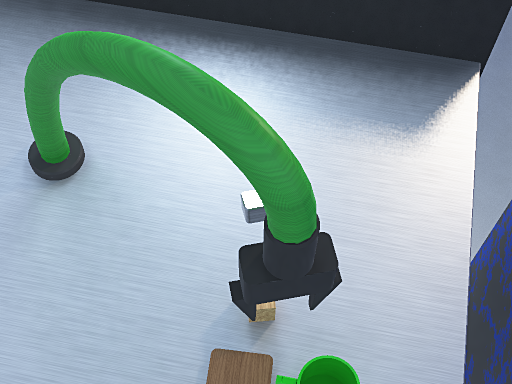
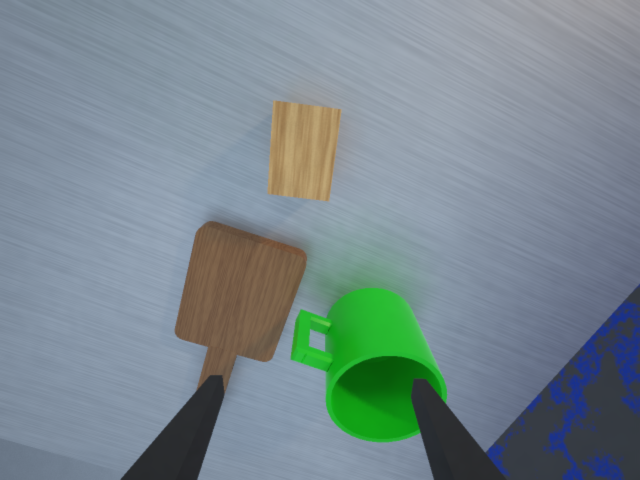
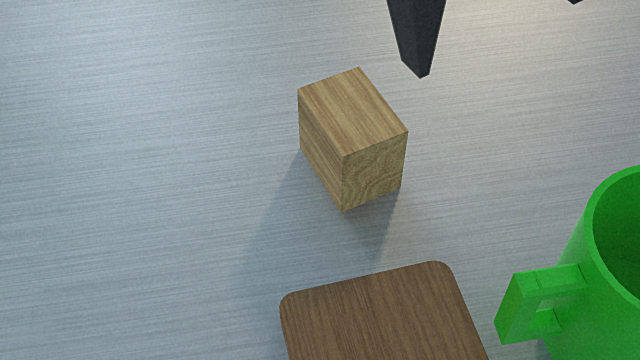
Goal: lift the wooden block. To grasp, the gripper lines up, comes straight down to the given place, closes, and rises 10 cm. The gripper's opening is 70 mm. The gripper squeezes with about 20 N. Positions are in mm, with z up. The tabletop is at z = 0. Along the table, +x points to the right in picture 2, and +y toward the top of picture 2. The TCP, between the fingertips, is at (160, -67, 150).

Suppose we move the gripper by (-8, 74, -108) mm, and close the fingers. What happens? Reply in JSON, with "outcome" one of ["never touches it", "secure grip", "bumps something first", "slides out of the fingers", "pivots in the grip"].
{"outcome": "secure grip"}

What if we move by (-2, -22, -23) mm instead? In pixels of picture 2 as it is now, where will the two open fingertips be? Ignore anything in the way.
(238, 381) and (389, 384)

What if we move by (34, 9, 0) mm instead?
(315, 365) and (509, 369)

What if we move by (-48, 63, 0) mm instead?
(39, 221) and (272, 225)

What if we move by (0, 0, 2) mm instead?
(221, 388) and (413, 392)

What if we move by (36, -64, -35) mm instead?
(320, 424) and (448, 426)

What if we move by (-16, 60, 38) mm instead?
(51, 295) and (414, 302)

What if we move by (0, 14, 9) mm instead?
(210, 372) and (424, 376)

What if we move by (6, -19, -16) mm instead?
(252, 389) and (412, 392)
